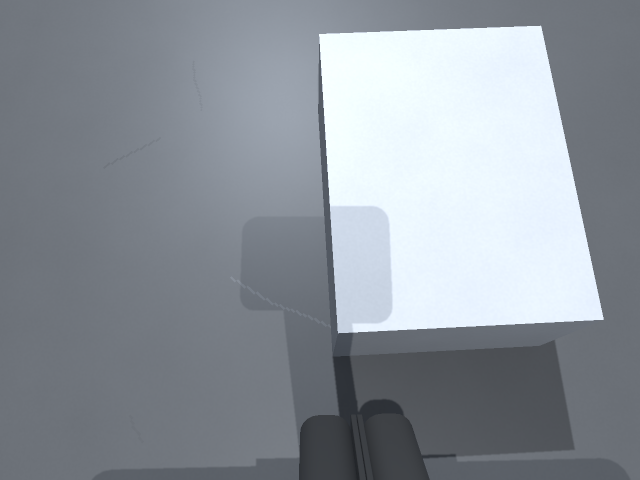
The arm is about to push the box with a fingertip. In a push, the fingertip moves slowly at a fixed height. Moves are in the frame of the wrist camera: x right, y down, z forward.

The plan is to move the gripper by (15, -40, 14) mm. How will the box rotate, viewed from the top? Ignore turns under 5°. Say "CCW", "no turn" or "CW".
no turn
